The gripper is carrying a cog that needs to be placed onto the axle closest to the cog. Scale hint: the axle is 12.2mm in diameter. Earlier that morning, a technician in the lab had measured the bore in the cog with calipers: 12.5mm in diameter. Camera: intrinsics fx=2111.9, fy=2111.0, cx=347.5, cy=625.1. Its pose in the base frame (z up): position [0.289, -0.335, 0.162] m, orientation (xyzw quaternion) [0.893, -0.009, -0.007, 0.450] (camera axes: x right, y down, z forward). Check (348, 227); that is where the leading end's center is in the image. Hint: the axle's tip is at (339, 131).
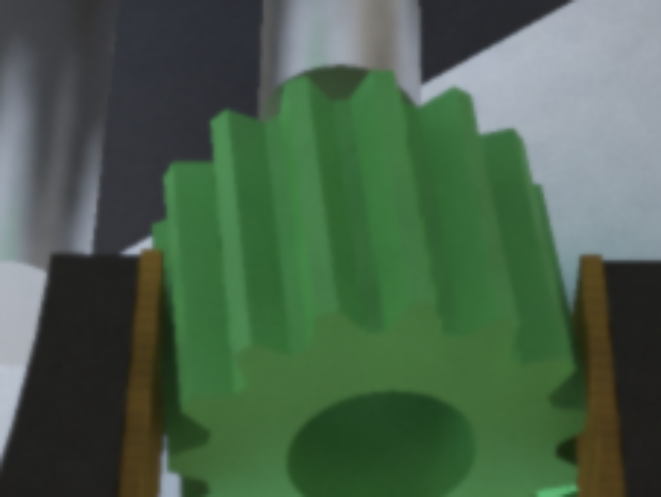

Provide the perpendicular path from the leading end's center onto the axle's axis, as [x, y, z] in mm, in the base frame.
[-0.7, -0.4, 0.0]
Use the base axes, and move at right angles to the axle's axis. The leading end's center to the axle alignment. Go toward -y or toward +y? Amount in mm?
0 mm
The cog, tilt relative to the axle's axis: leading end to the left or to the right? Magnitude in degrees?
6° left
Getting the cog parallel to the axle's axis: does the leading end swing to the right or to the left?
right
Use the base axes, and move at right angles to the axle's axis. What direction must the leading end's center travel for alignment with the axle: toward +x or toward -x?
-x
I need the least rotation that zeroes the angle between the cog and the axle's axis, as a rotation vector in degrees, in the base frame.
[0, -6, 0]
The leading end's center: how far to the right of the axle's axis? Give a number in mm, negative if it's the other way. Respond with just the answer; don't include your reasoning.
1
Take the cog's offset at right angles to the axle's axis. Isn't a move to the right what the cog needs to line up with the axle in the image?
No
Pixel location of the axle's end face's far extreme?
(339, 193)
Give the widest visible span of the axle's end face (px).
164
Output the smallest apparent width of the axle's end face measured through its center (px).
128
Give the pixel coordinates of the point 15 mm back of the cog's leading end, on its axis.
(371, 382)
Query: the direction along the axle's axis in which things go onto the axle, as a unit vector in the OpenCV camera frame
[0.00, -0.80, 0.59]
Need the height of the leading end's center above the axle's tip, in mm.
11
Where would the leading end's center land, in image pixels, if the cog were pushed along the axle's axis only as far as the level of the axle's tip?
(349, 126)
